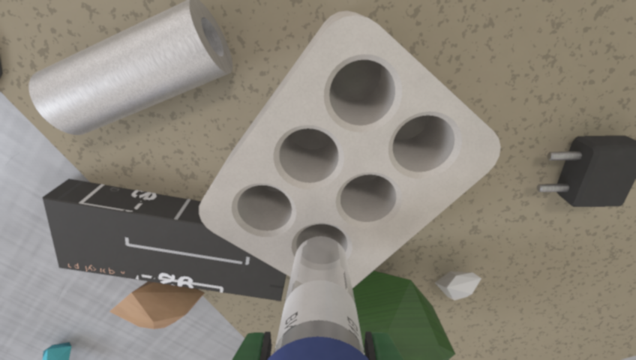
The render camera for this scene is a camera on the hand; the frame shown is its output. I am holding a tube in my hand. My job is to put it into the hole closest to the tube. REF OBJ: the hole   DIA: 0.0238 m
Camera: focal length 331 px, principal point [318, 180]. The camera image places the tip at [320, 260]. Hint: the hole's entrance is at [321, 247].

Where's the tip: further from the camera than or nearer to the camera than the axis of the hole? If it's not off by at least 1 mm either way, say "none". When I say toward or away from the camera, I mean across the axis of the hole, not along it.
nearer

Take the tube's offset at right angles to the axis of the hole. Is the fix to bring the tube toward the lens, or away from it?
Away from the lens, 2.1 mm.

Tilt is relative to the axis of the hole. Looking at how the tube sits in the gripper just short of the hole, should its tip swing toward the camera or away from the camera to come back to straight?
Its tip should swing 19° toward the camera.

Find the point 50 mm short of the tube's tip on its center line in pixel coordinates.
[319, 332]

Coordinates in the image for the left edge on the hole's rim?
[295, 247]

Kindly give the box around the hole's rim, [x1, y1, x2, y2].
[295, 226, 347, 267]

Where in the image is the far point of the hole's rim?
[321, 267]

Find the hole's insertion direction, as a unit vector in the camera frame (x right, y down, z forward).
[0.02, -0.48, 0.88]

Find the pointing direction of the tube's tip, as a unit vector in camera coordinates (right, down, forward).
[0.02, -0.16, 0.99]

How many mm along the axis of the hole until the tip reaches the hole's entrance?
10.8 mm

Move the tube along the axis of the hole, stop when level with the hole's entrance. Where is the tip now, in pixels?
[321, 244]

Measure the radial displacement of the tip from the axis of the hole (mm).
2.1 mm

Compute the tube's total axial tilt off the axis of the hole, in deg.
19 degrees
